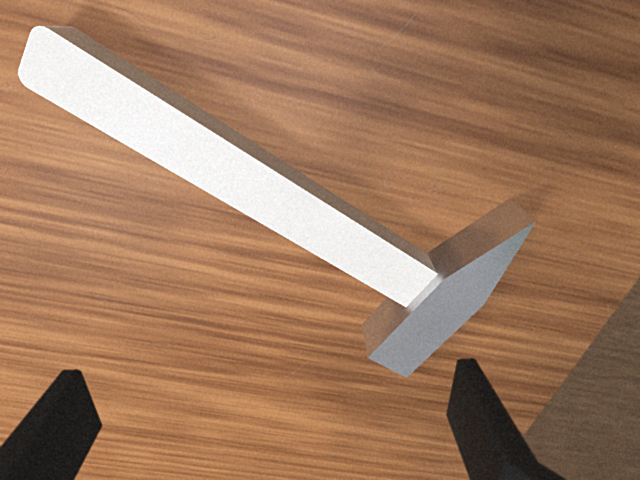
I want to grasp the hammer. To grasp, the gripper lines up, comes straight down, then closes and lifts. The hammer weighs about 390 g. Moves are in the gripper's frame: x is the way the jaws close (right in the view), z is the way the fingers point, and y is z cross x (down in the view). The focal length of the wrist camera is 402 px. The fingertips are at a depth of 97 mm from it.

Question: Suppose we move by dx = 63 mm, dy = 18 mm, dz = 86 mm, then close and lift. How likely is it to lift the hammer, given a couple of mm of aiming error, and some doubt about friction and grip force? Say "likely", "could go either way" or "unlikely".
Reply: unlikely

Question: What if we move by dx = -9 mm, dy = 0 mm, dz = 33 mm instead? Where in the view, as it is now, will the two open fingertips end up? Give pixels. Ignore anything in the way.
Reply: (113, 313) and (389, 306)

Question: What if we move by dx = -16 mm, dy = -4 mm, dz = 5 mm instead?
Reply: (32, 372) and (384, 362)

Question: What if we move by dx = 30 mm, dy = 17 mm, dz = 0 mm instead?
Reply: (226, 441) and (554, 431)

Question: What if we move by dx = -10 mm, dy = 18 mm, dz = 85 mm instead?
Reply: (172, 273) and (364, 269)

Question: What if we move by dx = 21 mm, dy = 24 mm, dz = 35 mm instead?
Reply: (221, 363) and (469, 356)
